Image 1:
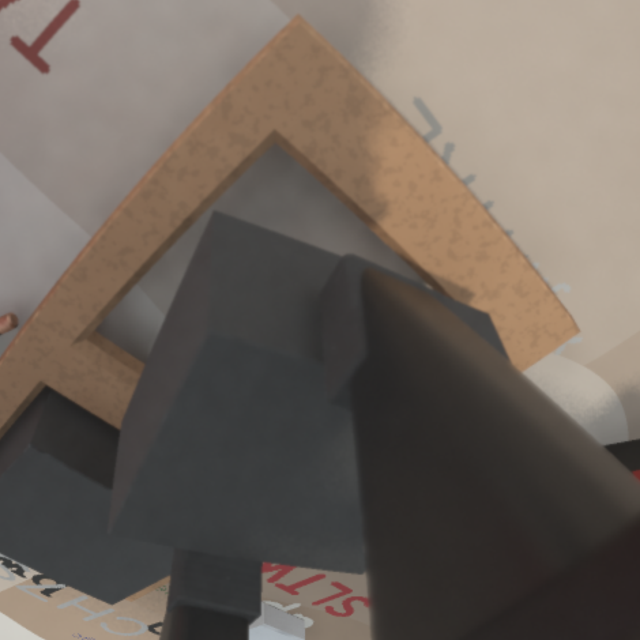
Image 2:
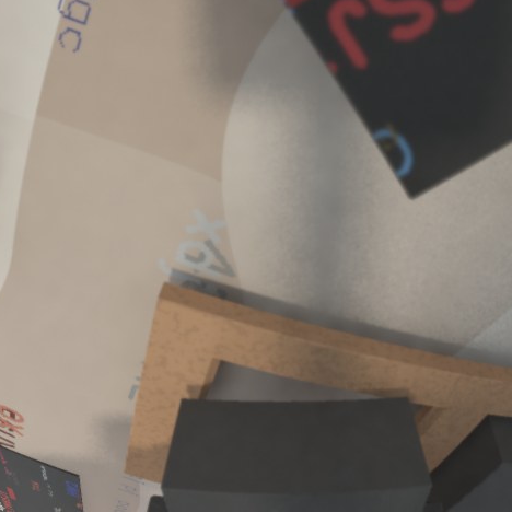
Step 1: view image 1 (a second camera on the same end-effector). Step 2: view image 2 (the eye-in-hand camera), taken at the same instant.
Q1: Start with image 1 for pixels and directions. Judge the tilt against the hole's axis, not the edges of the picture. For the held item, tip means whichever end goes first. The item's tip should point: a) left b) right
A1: b

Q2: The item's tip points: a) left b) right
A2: a

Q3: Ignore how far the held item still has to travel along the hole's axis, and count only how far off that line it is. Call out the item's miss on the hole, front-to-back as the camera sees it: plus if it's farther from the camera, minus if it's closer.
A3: +0.9 mm

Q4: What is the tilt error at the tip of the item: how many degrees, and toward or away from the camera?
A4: 4° toward the camera

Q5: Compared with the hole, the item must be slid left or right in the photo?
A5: Left

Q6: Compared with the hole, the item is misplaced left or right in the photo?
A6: Right

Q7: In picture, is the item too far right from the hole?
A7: Yes

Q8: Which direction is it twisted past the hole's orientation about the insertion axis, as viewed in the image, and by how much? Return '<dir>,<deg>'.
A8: counterclockwise,19

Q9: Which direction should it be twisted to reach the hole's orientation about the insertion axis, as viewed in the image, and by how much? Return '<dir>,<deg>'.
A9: clockwise,19

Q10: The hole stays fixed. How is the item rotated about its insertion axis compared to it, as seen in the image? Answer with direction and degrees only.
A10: counterclockwise 19 degrees
